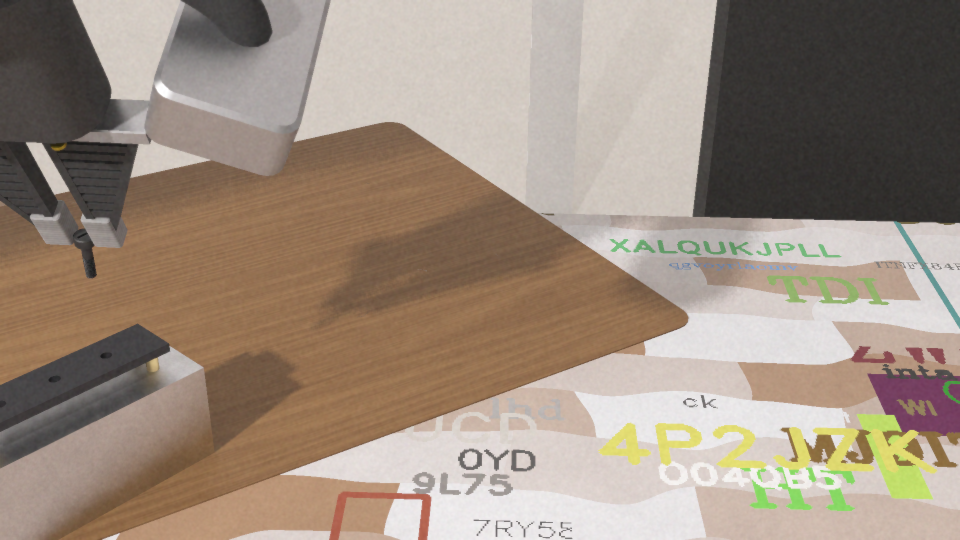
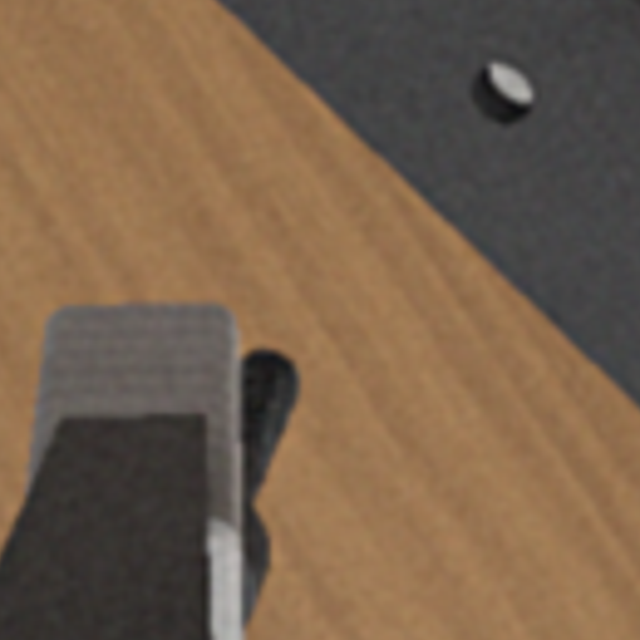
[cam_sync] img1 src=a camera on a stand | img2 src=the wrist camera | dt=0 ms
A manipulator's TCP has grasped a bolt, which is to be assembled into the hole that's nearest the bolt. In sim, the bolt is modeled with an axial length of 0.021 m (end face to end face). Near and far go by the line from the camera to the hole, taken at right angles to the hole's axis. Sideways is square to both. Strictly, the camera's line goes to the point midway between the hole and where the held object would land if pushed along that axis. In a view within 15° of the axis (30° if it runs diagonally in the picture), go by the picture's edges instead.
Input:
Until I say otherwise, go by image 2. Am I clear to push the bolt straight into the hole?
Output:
Not yet. Tilt the bolt's rear end 9° left and 14° to the far side, pivoting on its tip. Then guide it straight in.

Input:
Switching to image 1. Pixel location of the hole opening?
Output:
[106, 355]

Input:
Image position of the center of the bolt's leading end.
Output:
[91, 275]

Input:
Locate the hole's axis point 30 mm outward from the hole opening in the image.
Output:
[94, 288]

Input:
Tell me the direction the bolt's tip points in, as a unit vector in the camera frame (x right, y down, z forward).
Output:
[-0.10, 0.70, 0.70]

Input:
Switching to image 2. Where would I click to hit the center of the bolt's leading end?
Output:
[268, 378]

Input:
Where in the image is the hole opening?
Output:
[501, 95]

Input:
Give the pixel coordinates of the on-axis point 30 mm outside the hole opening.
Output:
[308, 319]

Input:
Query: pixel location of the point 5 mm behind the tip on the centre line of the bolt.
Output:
[248, 423]

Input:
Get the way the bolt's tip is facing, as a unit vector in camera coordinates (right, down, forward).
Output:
[0.21, -0.27, 0.94]

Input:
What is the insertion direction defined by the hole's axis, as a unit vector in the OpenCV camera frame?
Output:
[0.46, -0.35, 0.82]

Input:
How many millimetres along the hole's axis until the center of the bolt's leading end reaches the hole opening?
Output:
36.1 mm

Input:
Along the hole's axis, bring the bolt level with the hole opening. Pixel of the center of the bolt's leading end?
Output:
[507, 97]

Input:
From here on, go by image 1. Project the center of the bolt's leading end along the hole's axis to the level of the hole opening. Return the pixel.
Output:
[105, 356]
